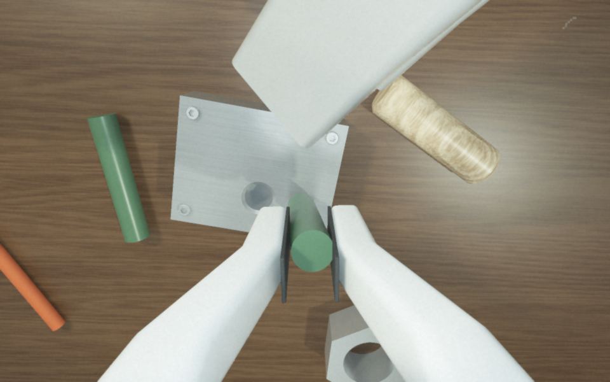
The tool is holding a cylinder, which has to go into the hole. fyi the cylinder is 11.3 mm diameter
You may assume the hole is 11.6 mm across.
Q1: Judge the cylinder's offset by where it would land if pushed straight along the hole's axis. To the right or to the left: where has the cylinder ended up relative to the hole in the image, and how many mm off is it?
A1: To the right, 17.6 mm

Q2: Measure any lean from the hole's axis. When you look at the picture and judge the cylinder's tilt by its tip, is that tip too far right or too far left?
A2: The tip is too far left.

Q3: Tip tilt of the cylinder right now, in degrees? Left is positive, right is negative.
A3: +2°

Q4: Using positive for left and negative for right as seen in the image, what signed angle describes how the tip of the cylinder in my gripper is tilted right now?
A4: 2°

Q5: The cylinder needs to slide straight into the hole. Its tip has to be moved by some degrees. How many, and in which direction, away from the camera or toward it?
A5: 10 degrees, toward the camera.
